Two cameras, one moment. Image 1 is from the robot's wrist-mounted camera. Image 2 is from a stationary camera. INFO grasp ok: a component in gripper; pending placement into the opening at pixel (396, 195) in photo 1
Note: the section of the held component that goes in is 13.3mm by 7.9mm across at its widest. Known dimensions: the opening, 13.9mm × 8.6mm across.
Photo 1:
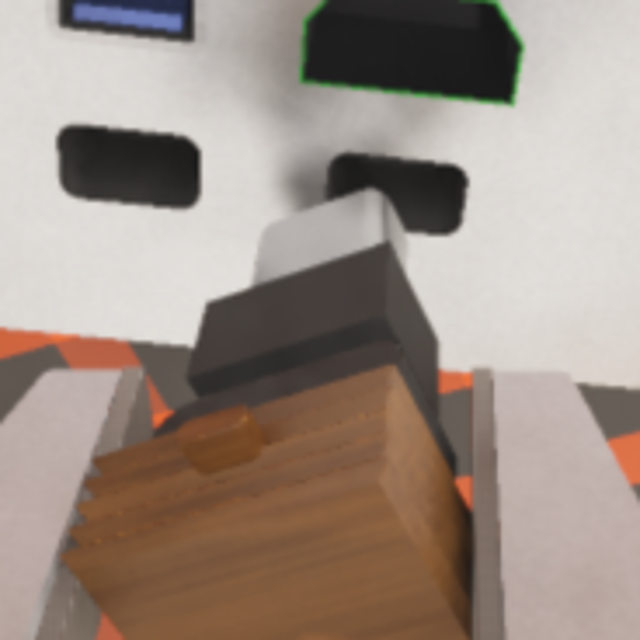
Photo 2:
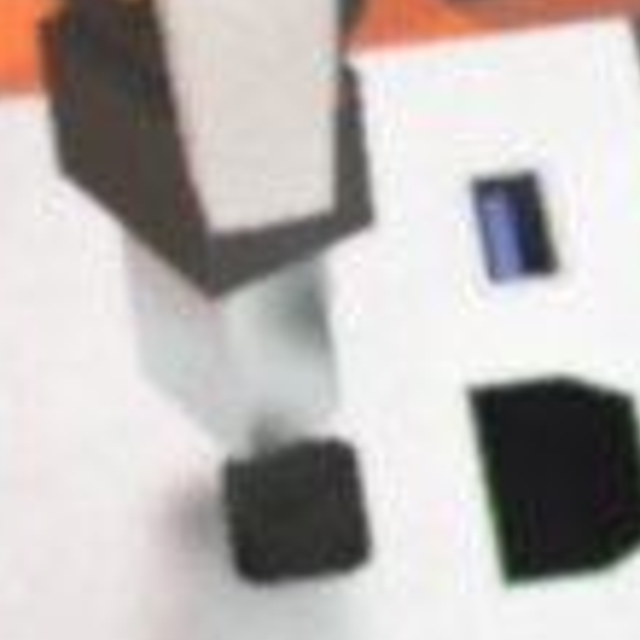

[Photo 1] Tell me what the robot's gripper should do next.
Roll the component 28° clockwise, as seen from its tail end. Move the component 5.5 mm right and 2.4 mm closer to the camera. Then guide it straight in.

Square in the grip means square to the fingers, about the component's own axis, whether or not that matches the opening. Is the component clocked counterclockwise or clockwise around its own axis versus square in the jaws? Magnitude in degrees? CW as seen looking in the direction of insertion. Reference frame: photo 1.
Counterclockwise, 21°

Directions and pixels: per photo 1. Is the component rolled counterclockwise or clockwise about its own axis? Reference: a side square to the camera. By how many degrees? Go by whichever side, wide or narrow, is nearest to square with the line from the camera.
Counterclockwise, 30°

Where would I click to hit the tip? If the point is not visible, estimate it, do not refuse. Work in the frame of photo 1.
(335, 237)

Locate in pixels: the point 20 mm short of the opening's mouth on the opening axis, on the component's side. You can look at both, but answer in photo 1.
(388, 312)

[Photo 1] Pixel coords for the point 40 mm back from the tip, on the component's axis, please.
(295, 535)

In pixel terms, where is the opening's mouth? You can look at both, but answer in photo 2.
(296, 509)

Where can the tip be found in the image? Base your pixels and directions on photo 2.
(240, 391)

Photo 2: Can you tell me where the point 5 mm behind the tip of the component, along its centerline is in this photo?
(231, 323)

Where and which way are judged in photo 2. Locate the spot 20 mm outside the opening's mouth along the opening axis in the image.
(262, 232)

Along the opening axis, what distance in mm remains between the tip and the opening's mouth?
5.0 mm

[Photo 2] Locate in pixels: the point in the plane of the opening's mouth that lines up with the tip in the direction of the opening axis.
(248, 458)

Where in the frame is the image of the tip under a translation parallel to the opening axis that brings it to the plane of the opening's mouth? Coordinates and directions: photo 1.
(338, 210)
